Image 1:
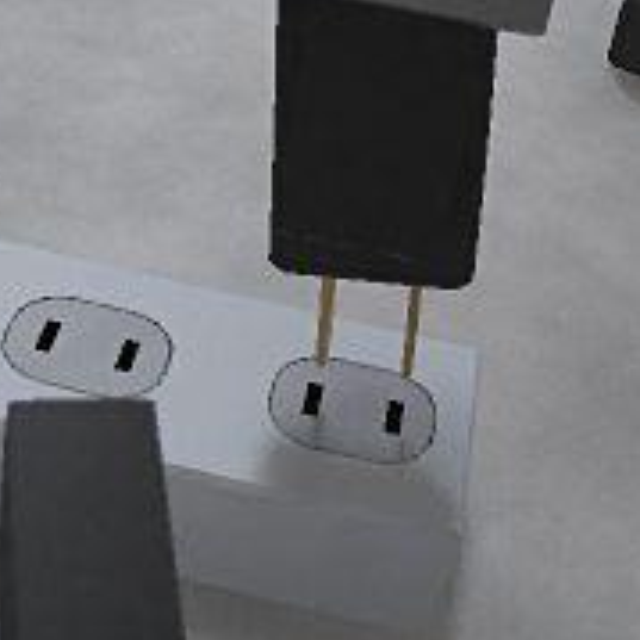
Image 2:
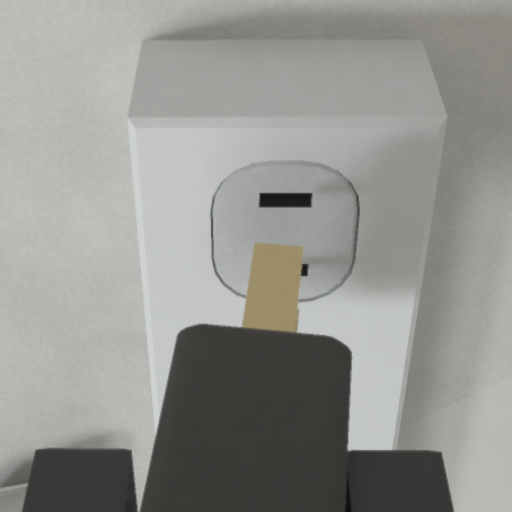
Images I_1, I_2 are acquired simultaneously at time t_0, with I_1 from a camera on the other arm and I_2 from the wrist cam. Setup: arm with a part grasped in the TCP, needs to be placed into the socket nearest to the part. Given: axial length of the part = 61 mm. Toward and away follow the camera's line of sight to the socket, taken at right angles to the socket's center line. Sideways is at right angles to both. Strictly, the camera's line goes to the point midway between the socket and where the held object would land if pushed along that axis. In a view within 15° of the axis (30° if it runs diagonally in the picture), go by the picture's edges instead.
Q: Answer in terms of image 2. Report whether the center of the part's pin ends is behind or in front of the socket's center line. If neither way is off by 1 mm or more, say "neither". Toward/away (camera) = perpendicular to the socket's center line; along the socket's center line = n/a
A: neither

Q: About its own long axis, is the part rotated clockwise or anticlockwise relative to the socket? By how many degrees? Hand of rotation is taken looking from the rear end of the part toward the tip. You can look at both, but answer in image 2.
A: clockwise, 0.4°
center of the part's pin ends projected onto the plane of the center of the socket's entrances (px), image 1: (353, 403)
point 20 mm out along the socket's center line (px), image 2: (290, 336)
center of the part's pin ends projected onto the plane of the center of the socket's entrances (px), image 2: (276, 237)

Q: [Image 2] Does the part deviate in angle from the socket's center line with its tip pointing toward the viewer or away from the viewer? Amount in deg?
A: toward, 7.6°

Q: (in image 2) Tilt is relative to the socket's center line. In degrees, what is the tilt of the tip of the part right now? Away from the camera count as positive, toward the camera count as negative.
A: -7.6°
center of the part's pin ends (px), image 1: (365, 360)

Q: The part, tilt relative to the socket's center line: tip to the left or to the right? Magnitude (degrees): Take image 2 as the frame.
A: right, 7.4°

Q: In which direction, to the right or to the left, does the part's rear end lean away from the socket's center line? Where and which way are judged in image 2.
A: left
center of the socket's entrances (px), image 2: (284, 236)

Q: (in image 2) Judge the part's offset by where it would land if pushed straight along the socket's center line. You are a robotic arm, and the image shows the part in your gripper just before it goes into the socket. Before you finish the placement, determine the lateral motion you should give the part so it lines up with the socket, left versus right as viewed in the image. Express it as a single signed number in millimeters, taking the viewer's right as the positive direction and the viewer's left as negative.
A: +1.2 mm

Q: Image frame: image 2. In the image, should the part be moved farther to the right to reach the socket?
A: Yes
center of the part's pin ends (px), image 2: (277, 278)
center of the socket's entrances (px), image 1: (353, 408)
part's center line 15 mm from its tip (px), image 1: (373, 273)
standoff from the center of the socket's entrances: 8.8 mm
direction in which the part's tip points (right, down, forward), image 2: [0.12, -0.70, 0.70]
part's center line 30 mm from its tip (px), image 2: (252, 481)
